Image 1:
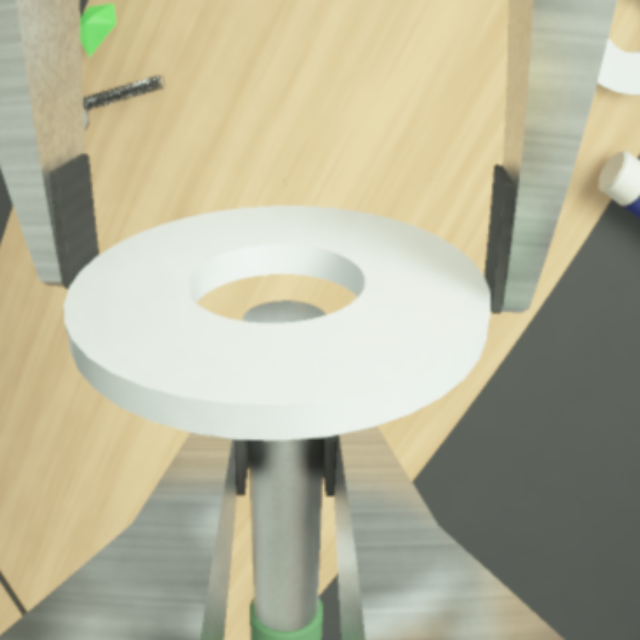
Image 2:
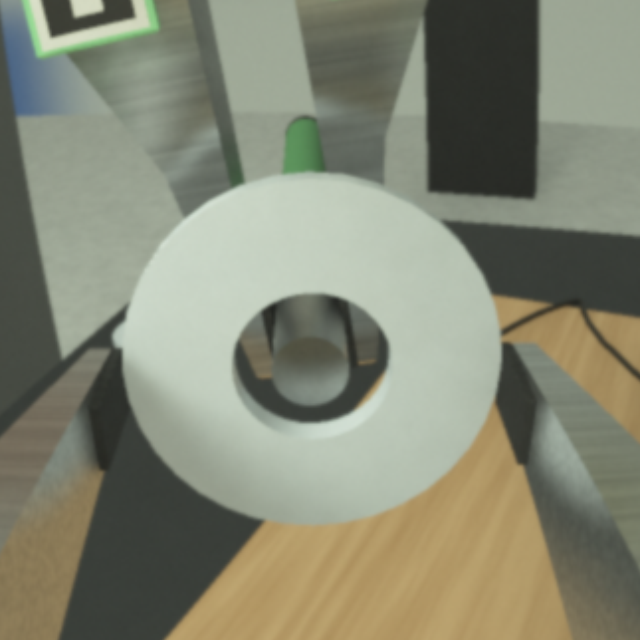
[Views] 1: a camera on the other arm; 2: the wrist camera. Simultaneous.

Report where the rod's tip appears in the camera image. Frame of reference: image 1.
(284, 318)
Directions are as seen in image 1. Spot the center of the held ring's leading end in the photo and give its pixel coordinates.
(277, 311)
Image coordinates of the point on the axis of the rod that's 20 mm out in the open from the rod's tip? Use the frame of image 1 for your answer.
(282, 167)
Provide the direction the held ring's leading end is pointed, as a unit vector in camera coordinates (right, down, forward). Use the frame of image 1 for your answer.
[0.06, 0.86, 0.51]
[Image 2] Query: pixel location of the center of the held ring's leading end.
(311, 355)
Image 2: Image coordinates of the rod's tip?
(310, 371)
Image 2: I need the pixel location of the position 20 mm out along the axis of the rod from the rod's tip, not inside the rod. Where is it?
(311, 449)
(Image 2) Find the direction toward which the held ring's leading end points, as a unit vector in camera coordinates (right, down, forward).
[0.03, -0.36, 0.93]
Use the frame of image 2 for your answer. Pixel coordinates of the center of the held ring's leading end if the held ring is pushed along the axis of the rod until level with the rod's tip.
(311, 345)
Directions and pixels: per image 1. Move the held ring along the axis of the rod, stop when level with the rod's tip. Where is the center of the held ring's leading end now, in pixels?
(277, 333)
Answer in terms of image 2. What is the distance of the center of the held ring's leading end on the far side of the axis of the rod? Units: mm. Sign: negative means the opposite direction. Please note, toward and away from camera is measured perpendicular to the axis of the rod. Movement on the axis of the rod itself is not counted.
-4.2
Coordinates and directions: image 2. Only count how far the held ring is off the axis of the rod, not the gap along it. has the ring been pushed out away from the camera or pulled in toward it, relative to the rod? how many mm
pulled in toward the camera, 4.2 mm
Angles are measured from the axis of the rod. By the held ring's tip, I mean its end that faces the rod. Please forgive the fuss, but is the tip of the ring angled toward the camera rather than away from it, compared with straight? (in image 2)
No
